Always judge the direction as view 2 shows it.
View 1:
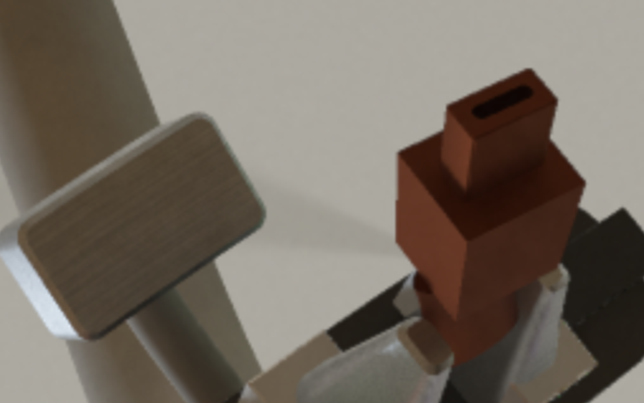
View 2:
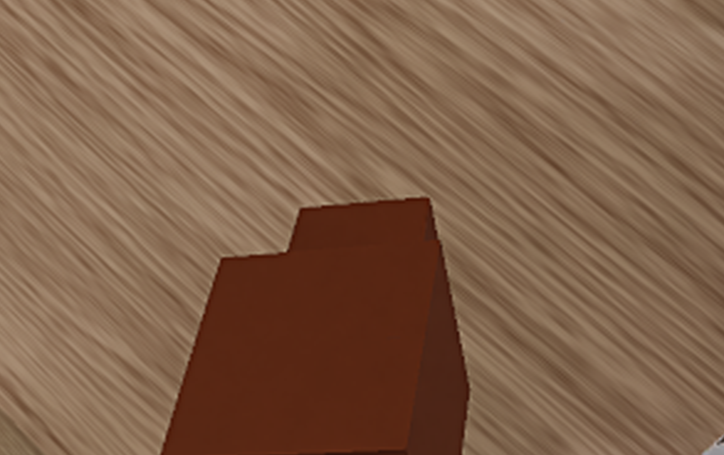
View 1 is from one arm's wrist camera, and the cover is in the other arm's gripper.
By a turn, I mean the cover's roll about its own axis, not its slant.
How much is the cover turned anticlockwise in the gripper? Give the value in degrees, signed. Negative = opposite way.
9
